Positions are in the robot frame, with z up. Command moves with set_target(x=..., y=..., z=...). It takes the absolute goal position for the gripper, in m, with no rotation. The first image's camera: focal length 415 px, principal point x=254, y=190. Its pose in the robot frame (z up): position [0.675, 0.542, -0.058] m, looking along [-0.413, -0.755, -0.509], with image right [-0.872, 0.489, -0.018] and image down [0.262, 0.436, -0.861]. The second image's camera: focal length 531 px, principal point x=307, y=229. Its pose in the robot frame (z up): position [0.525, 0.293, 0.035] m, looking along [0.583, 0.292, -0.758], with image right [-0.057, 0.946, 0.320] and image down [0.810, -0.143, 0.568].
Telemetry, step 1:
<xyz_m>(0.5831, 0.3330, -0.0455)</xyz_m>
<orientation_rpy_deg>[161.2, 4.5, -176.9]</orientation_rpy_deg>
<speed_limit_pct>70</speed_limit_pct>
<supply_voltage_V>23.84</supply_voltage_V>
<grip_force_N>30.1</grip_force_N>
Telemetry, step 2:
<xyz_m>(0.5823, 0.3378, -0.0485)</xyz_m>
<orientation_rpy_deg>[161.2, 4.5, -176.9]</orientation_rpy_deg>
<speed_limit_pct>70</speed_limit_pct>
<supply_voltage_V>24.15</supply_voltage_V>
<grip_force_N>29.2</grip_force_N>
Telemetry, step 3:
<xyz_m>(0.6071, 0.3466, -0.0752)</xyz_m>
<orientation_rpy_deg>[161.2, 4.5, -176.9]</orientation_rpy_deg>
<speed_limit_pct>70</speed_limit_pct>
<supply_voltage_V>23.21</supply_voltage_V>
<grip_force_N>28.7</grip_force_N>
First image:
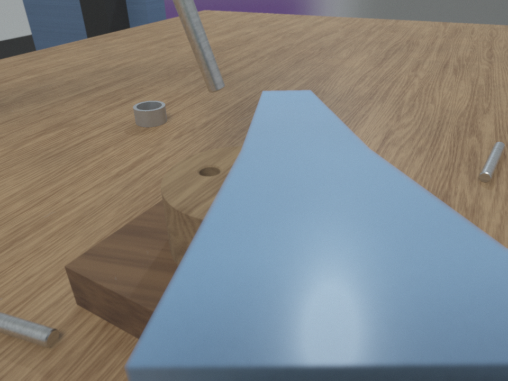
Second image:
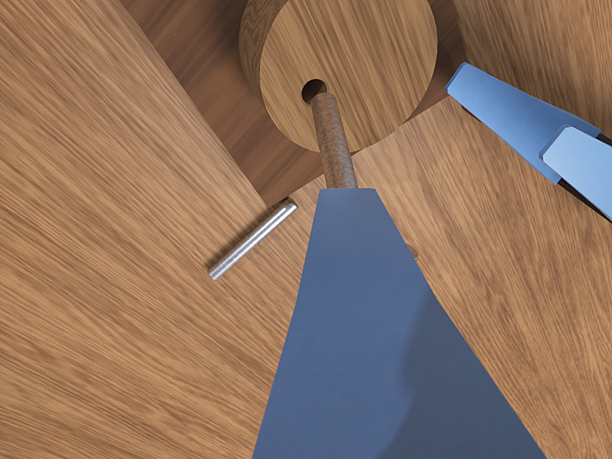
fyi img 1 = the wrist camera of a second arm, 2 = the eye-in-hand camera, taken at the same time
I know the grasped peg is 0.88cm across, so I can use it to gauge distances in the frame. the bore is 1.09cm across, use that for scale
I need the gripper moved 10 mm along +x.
set_target(x=0.6171, y=0.3466, z=-0.0752)

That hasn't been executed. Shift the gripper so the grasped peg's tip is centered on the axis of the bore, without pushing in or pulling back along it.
set_target(x=0.6191, y=0.3575, z=-0.0752)
